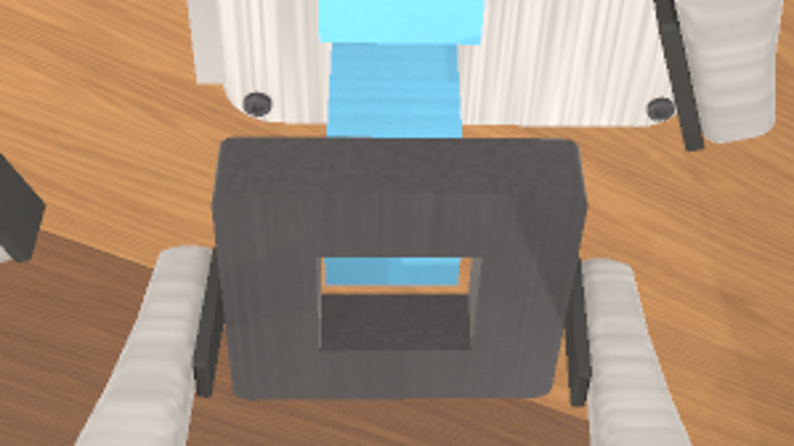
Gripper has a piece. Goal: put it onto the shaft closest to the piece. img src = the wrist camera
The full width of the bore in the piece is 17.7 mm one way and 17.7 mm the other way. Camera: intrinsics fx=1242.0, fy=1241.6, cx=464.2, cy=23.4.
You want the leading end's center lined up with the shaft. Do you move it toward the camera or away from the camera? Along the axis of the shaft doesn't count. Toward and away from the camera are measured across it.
away

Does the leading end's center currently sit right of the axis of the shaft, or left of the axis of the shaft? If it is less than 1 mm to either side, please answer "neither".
neither

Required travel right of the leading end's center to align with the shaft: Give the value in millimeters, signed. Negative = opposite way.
-0.5
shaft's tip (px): [393, 244]
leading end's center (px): [397, 248]
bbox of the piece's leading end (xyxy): [217, 134, 581, 343]
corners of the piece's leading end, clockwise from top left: [217, 134], [581, 136], [544, 341], [239, 343]
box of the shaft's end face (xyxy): [323, 199, 465, 285]
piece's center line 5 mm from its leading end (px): [397, 283]
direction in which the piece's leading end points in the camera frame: [-0.05, -0.67, 0.74]
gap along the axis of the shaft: 2.3 mm
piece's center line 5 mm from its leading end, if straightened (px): [397, 283]
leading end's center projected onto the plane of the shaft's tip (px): [397, 232]
